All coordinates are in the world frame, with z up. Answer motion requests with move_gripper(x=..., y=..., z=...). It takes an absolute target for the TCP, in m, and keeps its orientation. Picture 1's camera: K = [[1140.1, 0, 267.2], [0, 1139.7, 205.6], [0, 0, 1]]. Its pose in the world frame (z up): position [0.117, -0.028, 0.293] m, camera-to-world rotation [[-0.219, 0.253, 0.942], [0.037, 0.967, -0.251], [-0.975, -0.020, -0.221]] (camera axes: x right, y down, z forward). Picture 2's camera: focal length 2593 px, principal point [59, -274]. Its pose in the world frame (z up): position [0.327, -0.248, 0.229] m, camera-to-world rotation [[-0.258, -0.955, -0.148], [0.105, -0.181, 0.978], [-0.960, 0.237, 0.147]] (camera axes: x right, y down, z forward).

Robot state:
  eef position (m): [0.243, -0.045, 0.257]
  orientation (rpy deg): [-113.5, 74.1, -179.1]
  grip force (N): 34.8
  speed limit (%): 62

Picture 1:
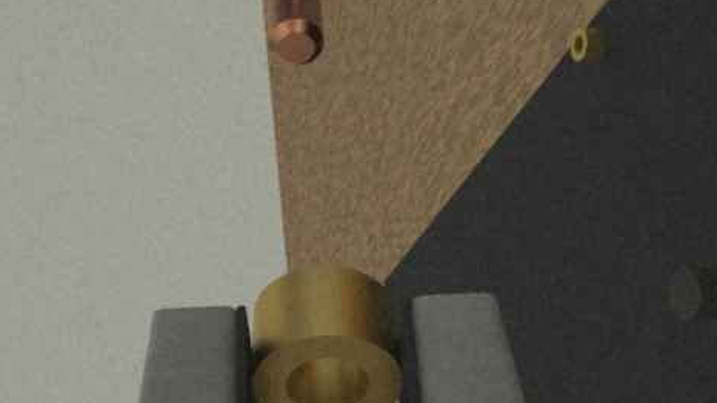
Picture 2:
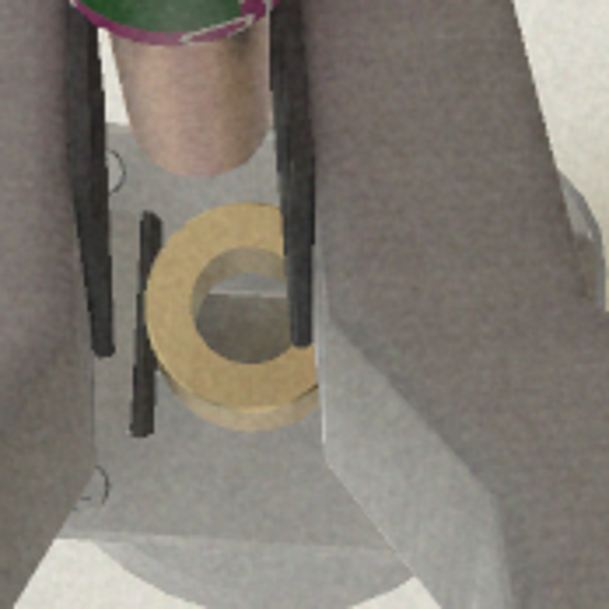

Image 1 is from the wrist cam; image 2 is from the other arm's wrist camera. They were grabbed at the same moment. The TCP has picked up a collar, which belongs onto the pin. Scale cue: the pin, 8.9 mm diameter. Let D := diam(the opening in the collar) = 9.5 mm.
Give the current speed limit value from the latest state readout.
62%
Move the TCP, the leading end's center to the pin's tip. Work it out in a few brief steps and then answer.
Now at [0.243, -0.045, 0.257]
Move by [0.032, -0.048, -0.007]
x: 0.243 + 0.032 = 0.275
y: -0.045 - 0.048 = -0.093
z: 0.257 - 0.007 = 0.250
=> move_gripper(x=0.275, y=-0.093, z=0.250)
